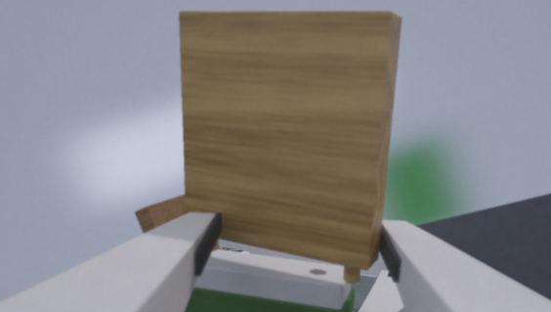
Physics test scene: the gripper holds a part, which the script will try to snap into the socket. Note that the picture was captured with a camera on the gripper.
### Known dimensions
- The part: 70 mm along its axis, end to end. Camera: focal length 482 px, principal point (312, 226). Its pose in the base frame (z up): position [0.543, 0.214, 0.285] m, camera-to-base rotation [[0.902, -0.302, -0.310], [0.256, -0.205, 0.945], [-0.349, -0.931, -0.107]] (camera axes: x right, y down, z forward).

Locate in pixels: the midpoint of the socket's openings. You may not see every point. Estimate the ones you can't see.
(244, 261)

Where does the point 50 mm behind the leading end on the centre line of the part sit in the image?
(281, 93)

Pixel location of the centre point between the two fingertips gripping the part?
(298, 224)

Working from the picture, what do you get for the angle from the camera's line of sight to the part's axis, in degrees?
68 deg

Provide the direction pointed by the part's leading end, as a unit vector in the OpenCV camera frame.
[-0.05, 0.95, 0.31]

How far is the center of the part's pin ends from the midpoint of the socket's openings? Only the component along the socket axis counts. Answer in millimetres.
2.0 mm

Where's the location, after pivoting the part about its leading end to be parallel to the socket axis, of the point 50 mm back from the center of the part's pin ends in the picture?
(285, 93)

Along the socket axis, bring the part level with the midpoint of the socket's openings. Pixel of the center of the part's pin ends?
(276, 270)

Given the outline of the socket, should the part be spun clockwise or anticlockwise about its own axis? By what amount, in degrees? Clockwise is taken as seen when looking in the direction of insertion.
anticlockwise, 10 deg

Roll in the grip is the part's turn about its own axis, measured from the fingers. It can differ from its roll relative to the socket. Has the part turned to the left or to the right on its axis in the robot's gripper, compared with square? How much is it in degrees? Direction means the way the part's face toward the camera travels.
left, 26 deg

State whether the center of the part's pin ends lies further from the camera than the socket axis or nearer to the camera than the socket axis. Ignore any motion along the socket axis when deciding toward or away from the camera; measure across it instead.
nearer

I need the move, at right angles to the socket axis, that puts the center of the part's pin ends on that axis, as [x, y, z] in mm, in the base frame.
[-10.9, 4.0, 5.1]

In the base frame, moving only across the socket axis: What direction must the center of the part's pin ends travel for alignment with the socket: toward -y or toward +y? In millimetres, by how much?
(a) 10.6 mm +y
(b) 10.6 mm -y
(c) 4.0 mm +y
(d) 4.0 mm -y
c

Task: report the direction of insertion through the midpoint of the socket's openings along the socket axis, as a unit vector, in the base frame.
[-0.42, 0.00, -0.91]

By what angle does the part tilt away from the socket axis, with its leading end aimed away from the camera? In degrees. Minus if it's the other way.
5

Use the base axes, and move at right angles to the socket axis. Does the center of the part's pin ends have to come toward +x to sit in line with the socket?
no

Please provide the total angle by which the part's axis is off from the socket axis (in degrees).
5 deg
